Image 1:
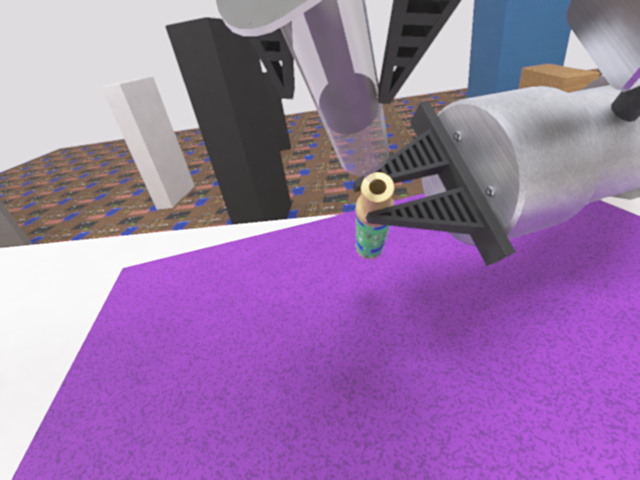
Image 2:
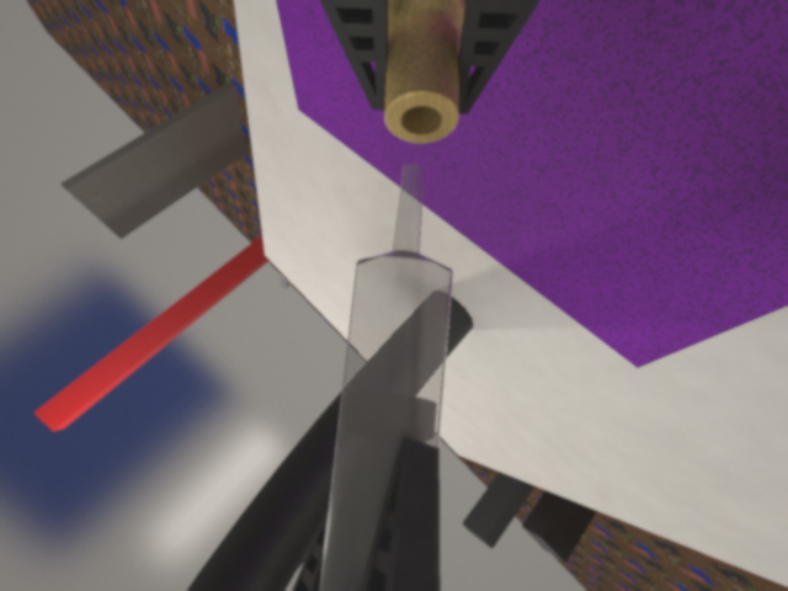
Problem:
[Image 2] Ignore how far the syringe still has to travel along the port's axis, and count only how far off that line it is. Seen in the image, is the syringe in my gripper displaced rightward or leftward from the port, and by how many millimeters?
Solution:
Leftward, 1.2 mm
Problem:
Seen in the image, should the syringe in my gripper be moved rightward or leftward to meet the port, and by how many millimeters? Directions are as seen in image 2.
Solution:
Rightward, 1.2 mm
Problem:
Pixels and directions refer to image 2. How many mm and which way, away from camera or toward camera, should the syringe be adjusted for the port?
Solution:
3.1 mm toward the camera.
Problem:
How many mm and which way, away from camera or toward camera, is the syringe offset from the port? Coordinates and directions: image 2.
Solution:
3.1 mm away from the camera.
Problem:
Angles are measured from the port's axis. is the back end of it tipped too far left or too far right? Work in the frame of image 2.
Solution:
left
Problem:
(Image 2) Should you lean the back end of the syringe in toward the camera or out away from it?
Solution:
toward
